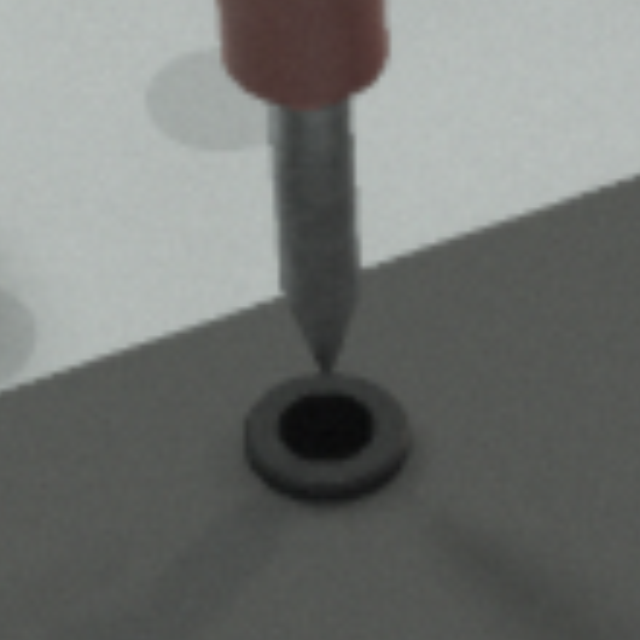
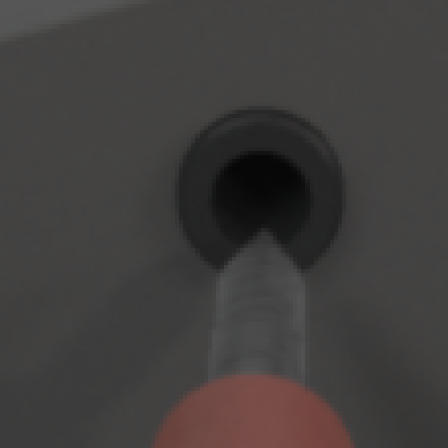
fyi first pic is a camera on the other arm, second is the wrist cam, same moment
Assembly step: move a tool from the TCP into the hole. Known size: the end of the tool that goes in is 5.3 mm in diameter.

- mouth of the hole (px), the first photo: (326, 427)
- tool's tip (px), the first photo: (326, 371)
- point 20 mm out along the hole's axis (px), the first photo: (312, 204)
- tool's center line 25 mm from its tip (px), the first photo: (307, 81)
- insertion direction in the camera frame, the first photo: [-0.06, 0.60, 0.80]
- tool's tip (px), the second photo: (263, 236)
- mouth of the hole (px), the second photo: (260, 200)
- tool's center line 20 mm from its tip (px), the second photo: (256, 399)
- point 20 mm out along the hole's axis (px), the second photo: (255, 348)
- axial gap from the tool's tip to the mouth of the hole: 5.2 mm
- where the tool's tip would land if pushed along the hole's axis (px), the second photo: (264, 202)
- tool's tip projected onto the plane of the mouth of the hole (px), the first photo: (330, 427)
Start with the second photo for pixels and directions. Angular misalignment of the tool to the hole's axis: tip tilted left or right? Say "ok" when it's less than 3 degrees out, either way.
ok
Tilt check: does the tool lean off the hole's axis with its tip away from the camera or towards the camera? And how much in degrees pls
0 degrees
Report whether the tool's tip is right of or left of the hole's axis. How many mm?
right, 0.3 mm
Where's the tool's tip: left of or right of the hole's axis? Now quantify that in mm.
right, 0.3 mm
